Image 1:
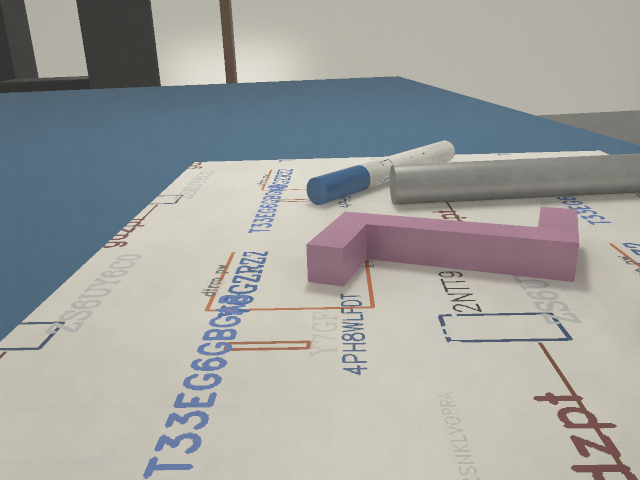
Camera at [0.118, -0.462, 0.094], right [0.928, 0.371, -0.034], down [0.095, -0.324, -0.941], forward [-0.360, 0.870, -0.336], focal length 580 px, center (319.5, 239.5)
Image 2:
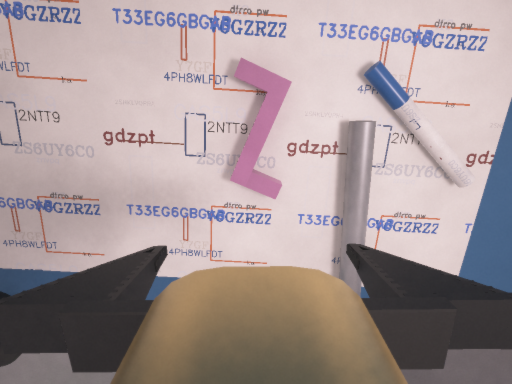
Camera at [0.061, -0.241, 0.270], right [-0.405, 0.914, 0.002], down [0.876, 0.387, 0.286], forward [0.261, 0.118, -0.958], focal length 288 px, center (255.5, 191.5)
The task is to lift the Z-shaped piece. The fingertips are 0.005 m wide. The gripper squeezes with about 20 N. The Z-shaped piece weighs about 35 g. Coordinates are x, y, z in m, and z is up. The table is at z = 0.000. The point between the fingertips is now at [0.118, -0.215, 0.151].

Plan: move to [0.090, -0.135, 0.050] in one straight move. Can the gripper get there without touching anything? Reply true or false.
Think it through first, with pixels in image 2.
Path of the gripper's tip: [256, 249] to [361, 196]
Height above the table: 0.151 m to 0.050 m
Nothing is in the way.
Answer: true
